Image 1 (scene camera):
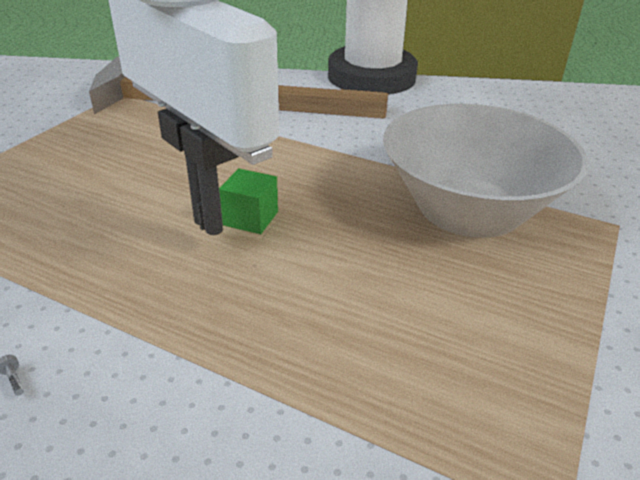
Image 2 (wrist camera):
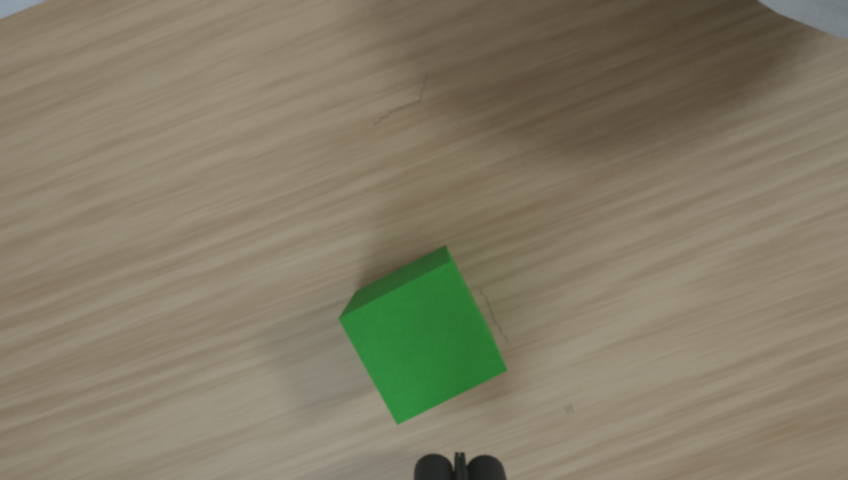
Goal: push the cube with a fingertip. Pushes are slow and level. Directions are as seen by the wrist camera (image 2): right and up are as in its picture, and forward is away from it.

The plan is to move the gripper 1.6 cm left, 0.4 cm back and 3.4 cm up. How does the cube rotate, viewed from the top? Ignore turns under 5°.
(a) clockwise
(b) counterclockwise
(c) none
a

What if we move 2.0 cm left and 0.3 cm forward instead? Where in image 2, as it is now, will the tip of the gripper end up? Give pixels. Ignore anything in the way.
[380, 465]

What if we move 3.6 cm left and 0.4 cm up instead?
[319, 453]

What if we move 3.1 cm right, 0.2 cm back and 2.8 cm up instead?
[582, 365]

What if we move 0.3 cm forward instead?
[458, 466]
